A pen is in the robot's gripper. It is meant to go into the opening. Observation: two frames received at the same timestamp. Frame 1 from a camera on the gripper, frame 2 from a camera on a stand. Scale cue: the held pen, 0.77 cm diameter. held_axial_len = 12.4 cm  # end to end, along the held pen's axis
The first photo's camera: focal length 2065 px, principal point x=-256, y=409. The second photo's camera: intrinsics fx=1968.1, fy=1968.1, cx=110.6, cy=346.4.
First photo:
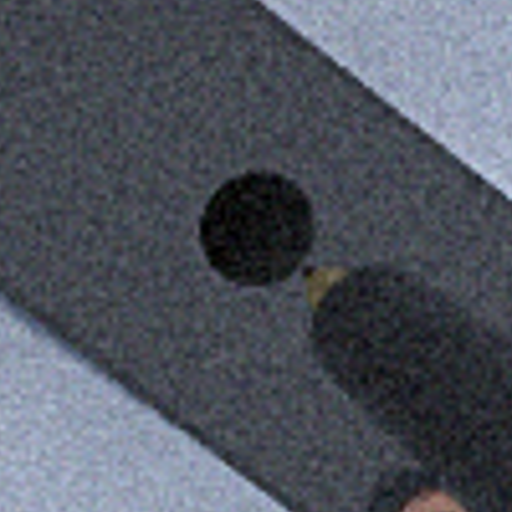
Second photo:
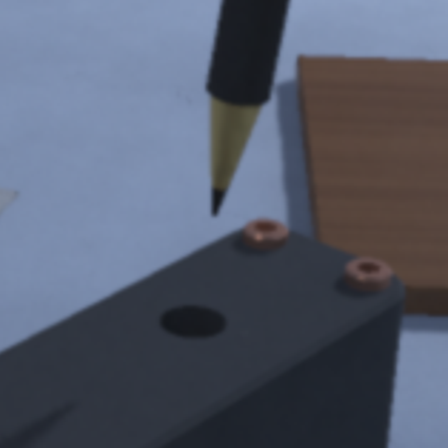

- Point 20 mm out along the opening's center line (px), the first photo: x=335, y=248
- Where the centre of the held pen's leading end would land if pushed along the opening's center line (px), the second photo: x=208, y=324
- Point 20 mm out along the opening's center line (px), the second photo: x=200, y=176
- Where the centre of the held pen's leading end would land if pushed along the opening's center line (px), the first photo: x=252, y=256
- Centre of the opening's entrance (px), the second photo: x=193, y=321
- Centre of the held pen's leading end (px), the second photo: x=214, y=214
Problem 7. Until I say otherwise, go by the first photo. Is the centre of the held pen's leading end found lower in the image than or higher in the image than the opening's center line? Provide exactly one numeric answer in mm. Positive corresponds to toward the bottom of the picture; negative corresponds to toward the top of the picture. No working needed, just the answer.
1.9
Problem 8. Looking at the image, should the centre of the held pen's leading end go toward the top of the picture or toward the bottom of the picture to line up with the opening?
Up
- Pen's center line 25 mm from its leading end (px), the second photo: x=251, y=22
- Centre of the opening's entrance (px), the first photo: x=257, y=229
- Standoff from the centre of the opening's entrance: 15.1 mm
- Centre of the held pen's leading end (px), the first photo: x=307, y=272
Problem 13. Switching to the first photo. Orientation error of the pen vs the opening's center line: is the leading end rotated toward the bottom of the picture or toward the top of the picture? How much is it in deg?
Up, 7 deg
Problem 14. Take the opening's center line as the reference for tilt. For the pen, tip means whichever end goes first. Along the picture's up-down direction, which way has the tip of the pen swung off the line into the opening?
Upward
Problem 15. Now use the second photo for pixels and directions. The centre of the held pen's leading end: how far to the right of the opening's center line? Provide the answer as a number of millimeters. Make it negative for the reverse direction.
1.9
